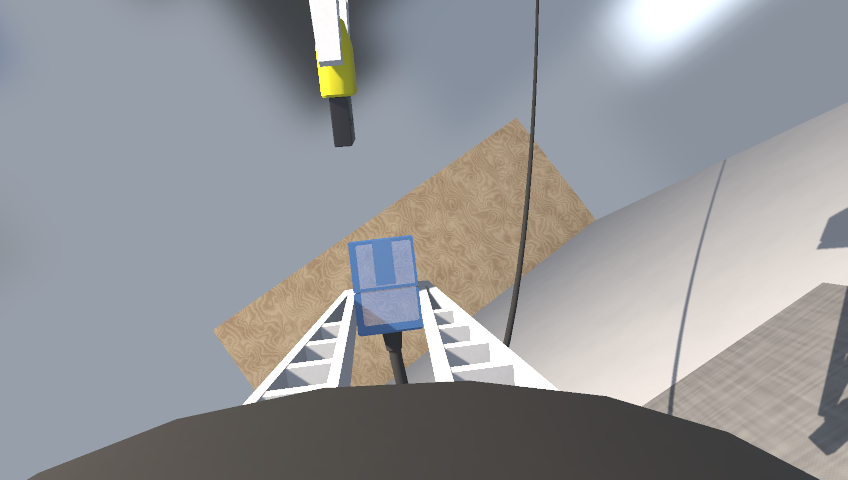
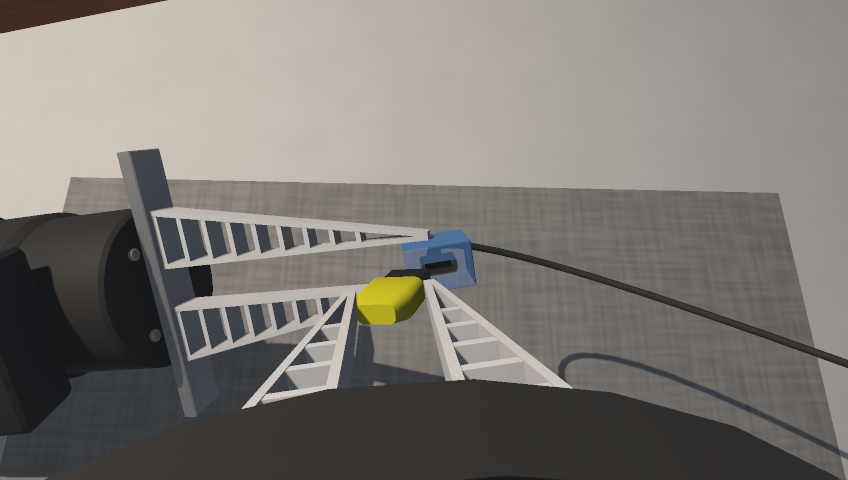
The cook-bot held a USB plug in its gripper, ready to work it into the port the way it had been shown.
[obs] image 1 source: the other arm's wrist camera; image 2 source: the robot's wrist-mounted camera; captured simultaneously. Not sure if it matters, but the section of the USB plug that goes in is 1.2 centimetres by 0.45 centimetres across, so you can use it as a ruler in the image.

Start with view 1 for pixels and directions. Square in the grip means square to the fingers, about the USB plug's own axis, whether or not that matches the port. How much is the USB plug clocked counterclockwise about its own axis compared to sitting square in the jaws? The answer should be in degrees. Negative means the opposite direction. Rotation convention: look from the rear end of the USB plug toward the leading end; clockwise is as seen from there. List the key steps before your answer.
Across its leading end, its midline runs from (336, 144) to (354, 142)
Square in the fingers, that would run from (336, 144) to (354, 142)
So it's rolled about 0°
Final answer: 0
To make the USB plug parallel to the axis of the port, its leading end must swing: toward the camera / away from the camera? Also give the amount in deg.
toward, 21 degrees
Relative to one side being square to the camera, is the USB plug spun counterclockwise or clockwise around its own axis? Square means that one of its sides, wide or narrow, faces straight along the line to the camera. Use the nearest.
clockwise
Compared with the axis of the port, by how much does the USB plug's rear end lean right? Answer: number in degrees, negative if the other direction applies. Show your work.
Leading end at (345, 143)
10 mm back along its center line: (341, 103)
If it were straight, that would be at (341, 105)
The difference has a component of 0.4 px right
At about 3.94 px/mm, that's 0.4 / 3.94 = 0.1 mm
Its rear end leans asin(0.1 / 10) = 1° that way, so its leading end points left
Final answer: 1
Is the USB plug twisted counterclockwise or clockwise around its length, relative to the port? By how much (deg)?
clockwise, 1 degree
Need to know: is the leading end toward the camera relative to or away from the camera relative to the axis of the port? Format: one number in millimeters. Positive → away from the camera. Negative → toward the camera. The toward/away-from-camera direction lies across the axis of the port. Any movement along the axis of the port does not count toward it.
-10.4
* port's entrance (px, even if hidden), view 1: (381, 240)
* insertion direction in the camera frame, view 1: [0.12, 0.99, -0.05]
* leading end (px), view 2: (411, 275)
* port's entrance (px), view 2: (440, 268)
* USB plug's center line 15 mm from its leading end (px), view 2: (394, 293)
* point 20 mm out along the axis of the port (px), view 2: (447, 284)
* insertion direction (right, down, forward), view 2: [-0.07, -0.19, 0.98]
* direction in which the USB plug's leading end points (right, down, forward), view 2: [0.28, -0.26, 0.92]
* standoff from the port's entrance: 25.5 mm
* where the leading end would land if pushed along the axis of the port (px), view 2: (407, 256)
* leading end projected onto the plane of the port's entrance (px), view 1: (356, 241)
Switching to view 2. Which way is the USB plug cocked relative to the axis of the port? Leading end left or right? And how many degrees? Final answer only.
right, 21 degrees
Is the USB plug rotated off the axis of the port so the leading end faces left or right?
right
